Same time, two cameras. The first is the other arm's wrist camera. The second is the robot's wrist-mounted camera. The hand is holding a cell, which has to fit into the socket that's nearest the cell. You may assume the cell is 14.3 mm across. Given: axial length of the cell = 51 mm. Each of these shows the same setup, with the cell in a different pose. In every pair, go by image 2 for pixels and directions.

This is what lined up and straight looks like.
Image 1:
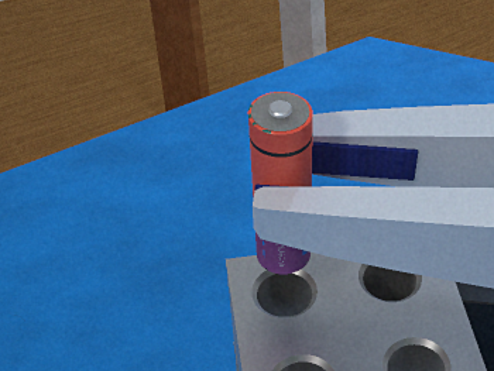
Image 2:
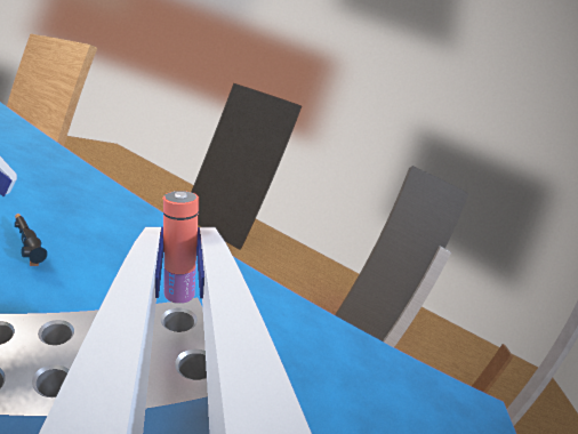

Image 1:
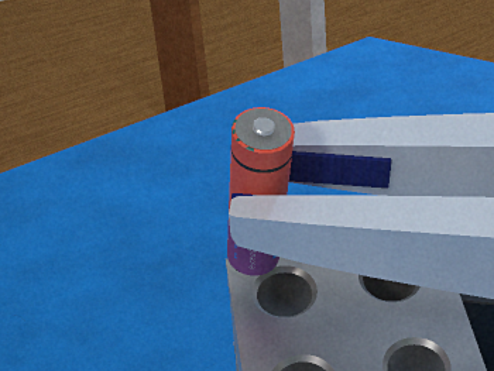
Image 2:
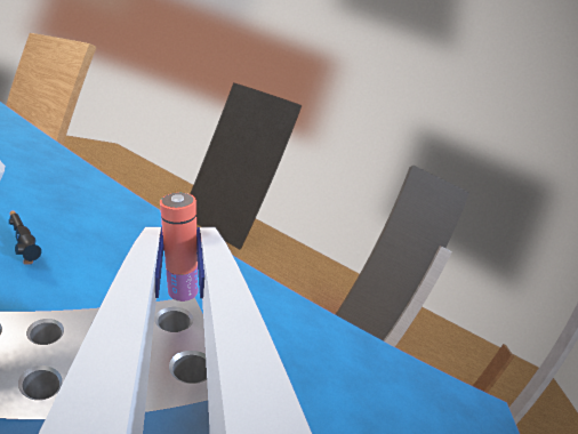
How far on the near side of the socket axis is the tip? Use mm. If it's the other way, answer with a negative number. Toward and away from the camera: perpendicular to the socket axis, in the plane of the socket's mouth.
-9

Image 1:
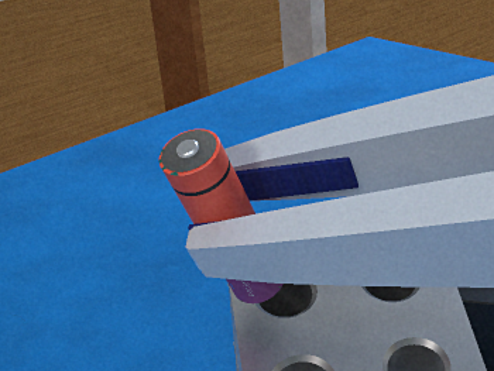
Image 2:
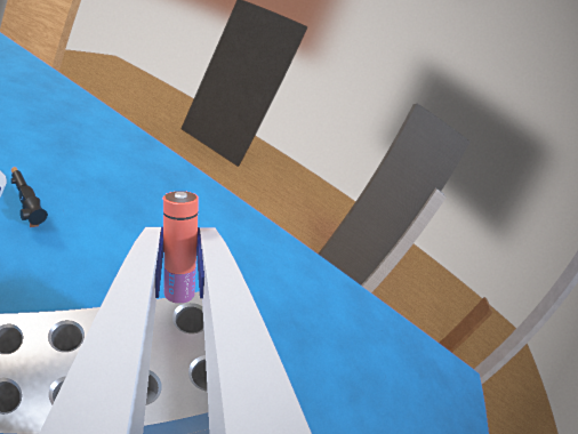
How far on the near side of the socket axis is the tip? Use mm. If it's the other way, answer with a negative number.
-6
